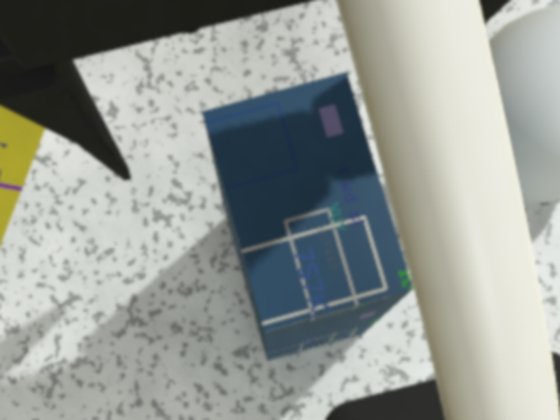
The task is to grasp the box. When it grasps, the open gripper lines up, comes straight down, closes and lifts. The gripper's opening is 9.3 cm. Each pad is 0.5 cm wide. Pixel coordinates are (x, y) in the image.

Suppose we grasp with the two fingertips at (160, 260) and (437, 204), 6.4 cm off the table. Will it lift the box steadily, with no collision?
Yes.
